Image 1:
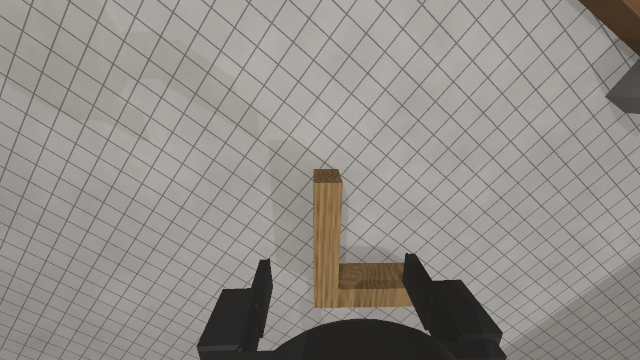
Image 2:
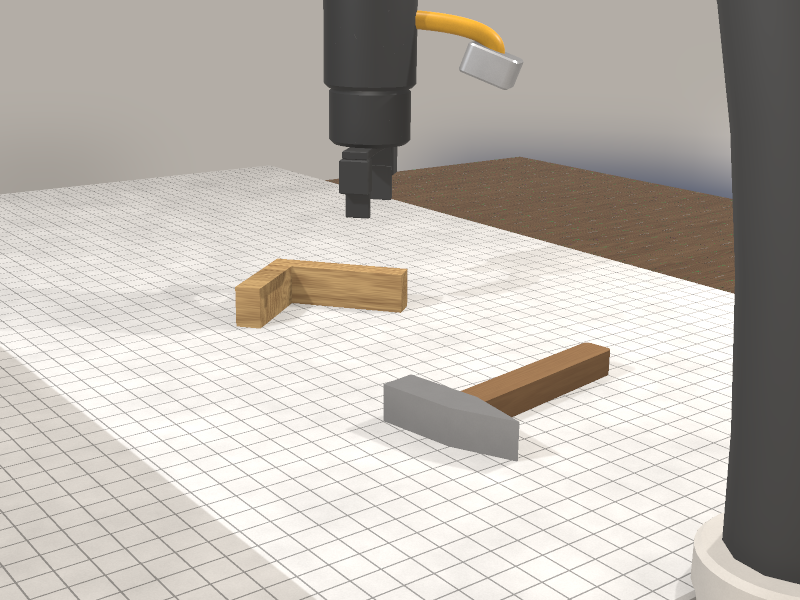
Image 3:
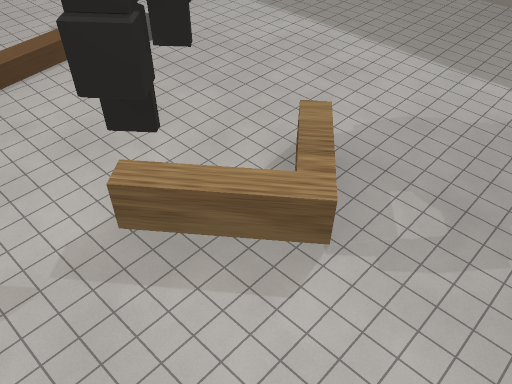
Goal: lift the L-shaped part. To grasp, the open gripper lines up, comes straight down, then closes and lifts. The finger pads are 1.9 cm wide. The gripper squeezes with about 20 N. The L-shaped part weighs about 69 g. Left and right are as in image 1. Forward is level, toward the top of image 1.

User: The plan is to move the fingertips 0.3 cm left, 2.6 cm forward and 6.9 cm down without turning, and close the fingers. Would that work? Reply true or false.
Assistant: true
